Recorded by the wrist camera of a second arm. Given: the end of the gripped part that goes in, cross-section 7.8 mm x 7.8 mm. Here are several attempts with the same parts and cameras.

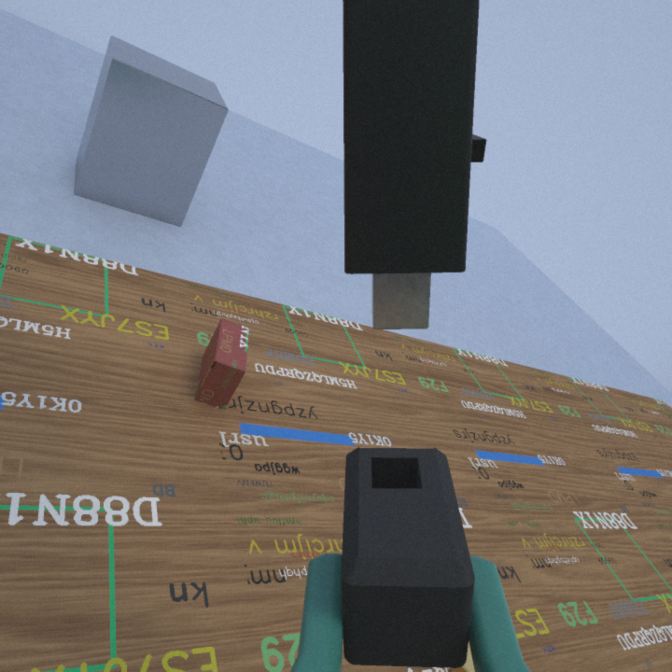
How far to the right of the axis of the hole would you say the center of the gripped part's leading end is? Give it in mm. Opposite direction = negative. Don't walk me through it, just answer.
0.0

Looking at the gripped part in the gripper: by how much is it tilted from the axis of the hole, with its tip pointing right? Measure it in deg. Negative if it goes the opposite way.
0

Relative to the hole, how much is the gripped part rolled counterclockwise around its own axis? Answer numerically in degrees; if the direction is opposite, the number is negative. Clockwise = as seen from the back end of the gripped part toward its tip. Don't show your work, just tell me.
0

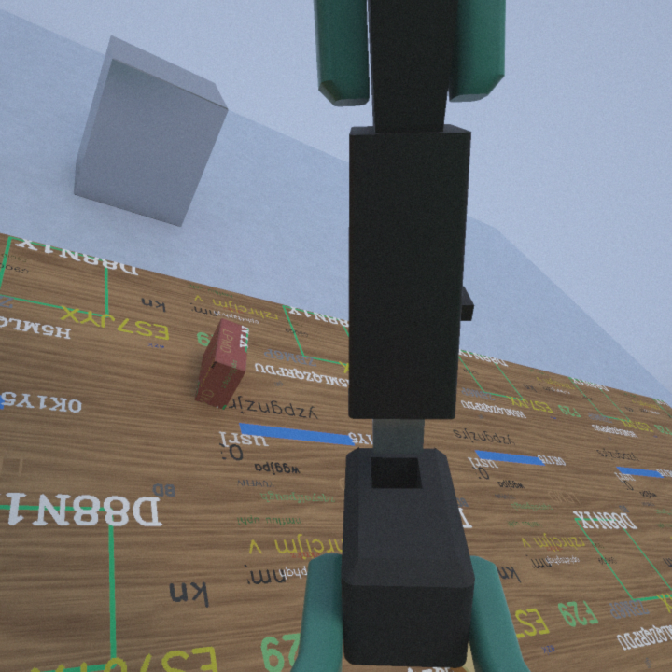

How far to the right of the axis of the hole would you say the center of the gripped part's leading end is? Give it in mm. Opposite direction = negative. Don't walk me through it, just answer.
0.0

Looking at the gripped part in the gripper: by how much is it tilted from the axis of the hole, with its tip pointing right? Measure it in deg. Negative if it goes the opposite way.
0

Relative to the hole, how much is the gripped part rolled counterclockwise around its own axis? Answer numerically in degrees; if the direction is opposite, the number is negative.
0

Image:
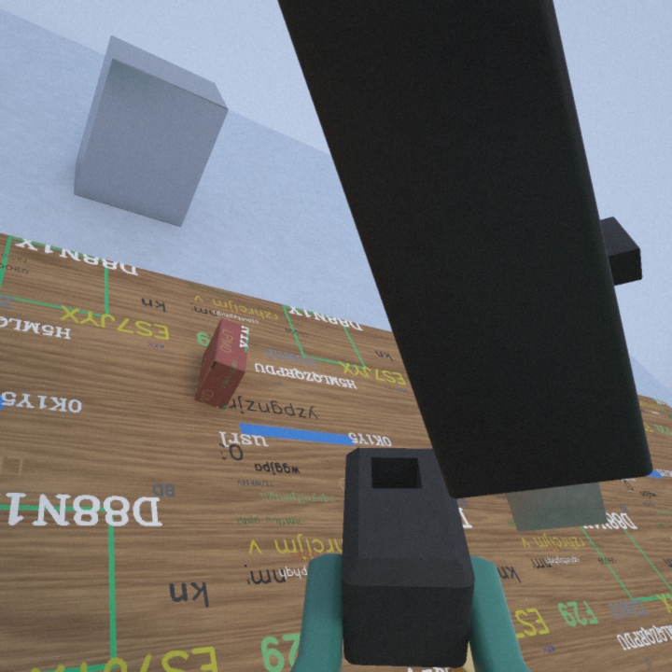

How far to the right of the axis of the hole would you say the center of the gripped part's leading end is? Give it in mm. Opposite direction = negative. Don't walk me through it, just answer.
19.5

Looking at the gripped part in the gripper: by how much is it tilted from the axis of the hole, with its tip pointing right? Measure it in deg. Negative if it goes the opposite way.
19

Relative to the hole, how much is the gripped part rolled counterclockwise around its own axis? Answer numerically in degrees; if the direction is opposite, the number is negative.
-11

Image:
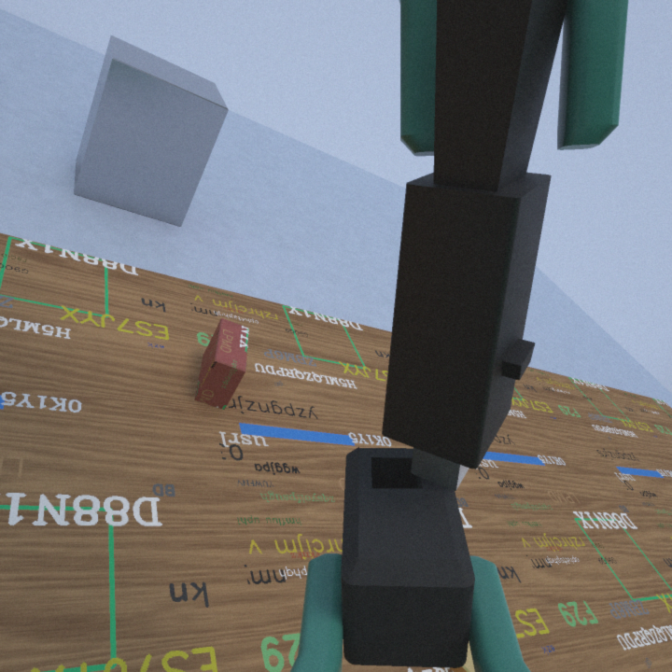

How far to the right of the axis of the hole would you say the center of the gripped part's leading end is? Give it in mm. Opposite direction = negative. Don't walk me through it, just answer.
7.6

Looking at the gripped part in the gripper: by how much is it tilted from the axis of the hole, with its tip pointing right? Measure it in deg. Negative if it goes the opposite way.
-3

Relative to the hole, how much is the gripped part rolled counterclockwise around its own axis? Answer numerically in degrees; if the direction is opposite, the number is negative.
-29
